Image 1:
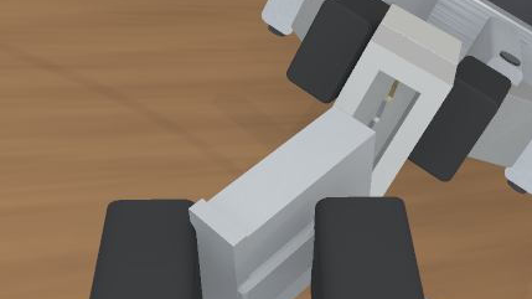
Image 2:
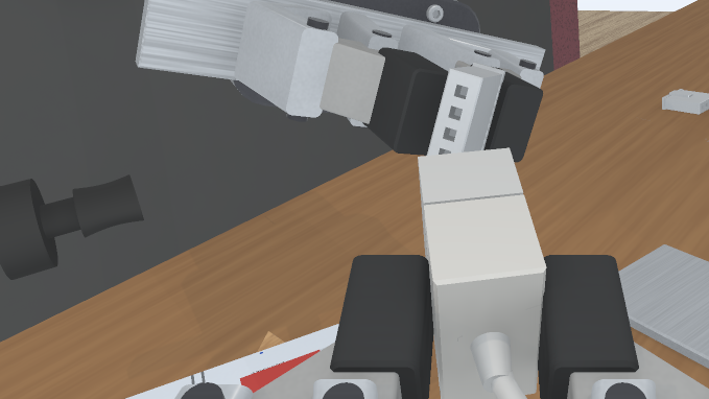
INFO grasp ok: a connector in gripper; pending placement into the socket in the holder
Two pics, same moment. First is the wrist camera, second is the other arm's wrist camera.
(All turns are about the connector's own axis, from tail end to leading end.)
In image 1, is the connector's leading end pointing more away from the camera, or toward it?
Away

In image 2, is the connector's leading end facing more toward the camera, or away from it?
Toward

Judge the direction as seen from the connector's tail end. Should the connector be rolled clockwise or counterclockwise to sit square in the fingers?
Clockwise
